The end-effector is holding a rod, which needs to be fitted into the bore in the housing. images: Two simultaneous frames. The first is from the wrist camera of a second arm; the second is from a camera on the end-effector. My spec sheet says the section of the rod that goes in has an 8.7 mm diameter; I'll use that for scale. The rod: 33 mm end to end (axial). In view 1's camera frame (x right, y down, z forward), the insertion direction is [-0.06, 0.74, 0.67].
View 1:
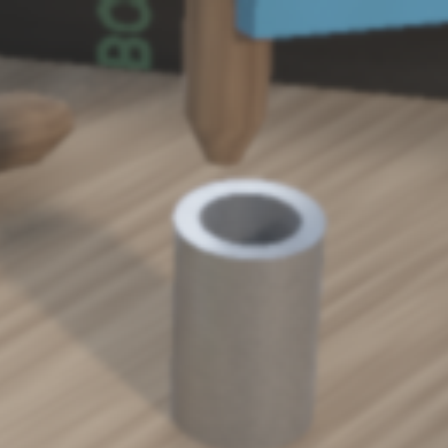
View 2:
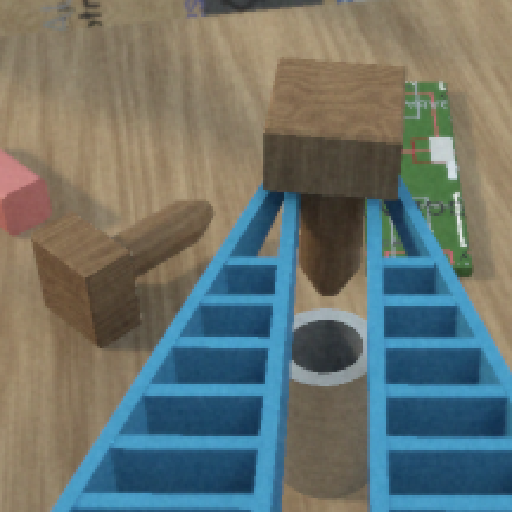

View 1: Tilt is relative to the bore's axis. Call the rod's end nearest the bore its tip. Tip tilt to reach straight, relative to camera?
4° away from the camera.
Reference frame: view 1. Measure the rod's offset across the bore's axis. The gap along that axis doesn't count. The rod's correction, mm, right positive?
3 mm
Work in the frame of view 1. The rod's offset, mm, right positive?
-3 mm
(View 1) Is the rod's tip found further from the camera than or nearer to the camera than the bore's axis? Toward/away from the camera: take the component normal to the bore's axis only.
nearer
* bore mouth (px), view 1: [250, 219]
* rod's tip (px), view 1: [223, 158]
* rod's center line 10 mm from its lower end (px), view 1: [226, 66]
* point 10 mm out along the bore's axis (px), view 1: [253, 133]
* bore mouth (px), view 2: [325, 345]
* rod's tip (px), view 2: [328, 287]
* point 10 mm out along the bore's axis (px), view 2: [323, 293]
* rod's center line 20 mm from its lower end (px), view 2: [334, 177]
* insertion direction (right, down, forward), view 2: [0.00, 0.81, 0.59]
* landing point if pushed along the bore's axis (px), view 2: [329, 328]
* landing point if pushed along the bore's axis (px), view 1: [220, 226]
